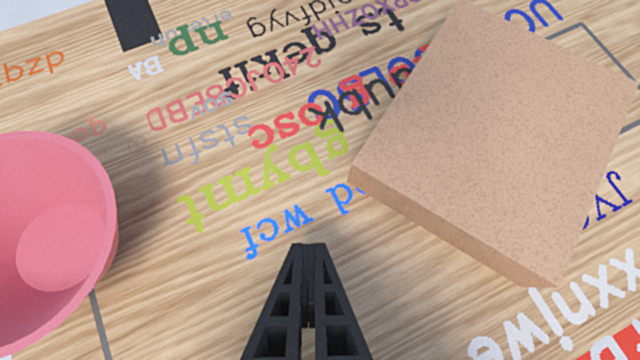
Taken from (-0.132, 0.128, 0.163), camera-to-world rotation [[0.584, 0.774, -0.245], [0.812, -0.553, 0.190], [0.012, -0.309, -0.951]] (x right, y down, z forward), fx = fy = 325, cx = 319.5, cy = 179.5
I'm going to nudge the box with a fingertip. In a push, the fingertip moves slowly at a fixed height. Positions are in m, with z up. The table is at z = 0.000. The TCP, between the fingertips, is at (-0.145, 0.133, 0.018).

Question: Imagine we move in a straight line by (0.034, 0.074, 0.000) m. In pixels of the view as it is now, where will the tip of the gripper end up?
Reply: (484, 220)

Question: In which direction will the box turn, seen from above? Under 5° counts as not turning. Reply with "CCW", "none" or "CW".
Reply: CCW

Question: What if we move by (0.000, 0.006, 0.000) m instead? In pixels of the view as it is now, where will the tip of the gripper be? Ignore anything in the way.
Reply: (320, 246)

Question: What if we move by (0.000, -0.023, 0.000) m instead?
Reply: (265, 286)

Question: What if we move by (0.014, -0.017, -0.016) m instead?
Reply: (297, 303)
